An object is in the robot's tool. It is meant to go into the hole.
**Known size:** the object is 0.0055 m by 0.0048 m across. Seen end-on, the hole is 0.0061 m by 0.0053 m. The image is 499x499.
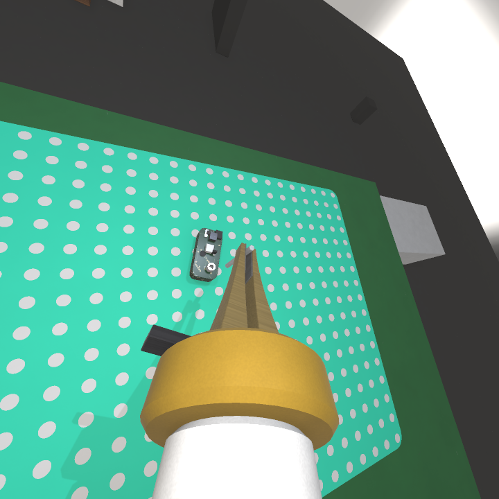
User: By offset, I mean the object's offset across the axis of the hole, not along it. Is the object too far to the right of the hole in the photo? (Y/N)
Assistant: Y
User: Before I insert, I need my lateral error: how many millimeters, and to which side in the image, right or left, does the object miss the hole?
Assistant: 8 mm, right
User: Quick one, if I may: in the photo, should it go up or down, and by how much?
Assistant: Up, 7 mm
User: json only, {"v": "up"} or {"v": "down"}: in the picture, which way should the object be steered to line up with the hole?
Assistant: {"v": "up"}
